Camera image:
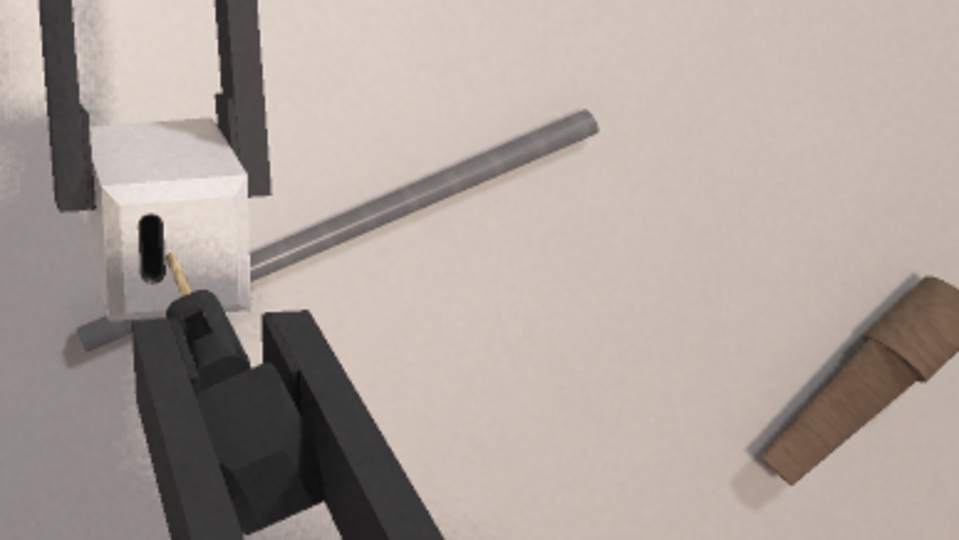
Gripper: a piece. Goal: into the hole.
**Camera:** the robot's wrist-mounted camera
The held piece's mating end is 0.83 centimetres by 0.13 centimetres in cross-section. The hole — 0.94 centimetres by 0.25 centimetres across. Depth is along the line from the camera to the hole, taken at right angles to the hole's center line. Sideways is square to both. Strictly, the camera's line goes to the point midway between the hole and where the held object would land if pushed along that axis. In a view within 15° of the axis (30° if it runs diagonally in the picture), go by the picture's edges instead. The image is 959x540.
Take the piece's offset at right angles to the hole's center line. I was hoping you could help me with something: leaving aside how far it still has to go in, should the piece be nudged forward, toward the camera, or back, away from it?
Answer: forward
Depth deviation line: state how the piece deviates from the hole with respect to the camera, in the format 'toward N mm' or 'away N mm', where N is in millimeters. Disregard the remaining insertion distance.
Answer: away 1.1 mm
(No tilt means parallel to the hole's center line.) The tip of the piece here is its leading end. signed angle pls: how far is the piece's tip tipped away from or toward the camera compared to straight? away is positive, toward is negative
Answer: +2°
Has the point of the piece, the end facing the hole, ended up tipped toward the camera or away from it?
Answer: Away from it
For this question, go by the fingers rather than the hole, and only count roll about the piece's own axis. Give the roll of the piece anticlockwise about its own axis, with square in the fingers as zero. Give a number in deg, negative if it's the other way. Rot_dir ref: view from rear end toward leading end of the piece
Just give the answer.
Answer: 23
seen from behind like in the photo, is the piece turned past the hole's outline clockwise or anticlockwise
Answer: anticlockwise
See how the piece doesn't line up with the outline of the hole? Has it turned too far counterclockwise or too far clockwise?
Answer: counterclockwise
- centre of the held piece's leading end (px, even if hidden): (181, 278)
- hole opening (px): (151, 249)
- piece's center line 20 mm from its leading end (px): (212, 349)
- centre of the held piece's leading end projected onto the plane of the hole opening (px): (170, 250)
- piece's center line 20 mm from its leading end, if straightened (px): (212, 354)
